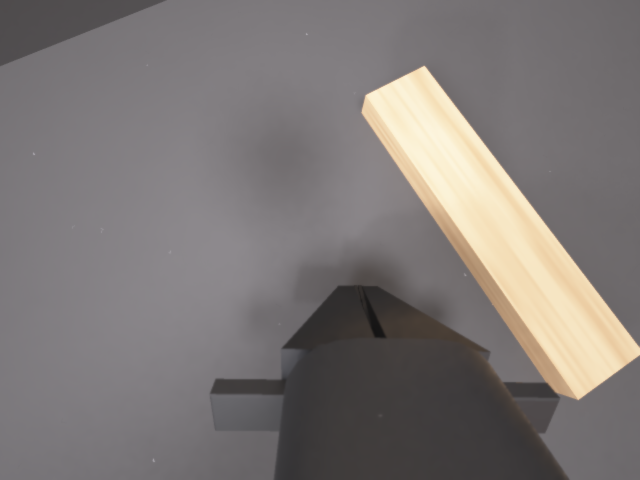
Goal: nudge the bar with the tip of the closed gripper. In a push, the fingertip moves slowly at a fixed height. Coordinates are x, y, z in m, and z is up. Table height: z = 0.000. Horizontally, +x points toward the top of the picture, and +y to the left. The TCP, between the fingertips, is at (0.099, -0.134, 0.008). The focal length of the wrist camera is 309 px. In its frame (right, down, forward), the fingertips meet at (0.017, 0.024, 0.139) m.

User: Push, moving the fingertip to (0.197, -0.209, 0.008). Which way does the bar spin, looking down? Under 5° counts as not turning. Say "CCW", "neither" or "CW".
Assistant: CW
